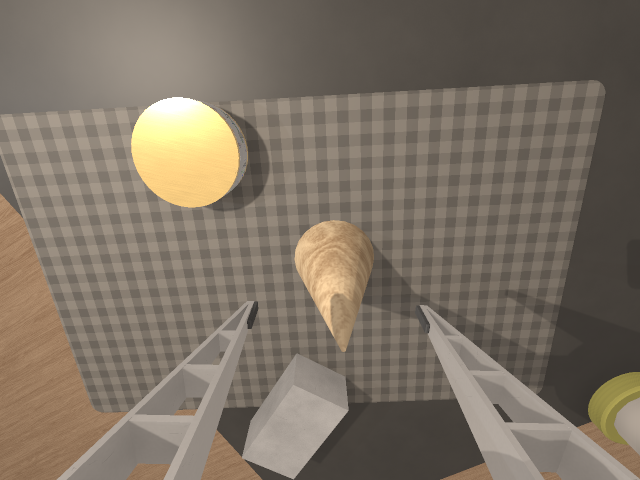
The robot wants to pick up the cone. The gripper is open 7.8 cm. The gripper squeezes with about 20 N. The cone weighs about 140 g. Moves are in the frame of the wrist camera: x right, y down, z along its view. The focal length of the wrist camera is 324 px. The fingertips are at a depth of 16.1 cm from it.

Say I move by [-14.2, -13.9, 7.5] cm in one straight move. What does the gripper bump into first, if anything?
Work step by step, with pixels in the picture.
Path of the gripper's tip: [336, 307] to [136, 94]
Height above the table: 16.0 cm to 4.3 cm
Nothing is in the way.
Answer: Nothing

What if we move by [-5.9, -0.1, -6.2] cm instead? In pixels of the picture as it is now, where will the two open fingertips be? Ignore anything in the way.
[26, 342] and [282, 348]

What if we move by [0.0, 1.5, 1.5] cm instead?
[263, 327] and [407, 330]

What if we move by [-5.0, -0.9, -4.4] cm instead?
[97, 304] and [313, 309]

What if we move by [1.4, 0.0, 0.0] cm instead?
[286, 305] and [443, 309]
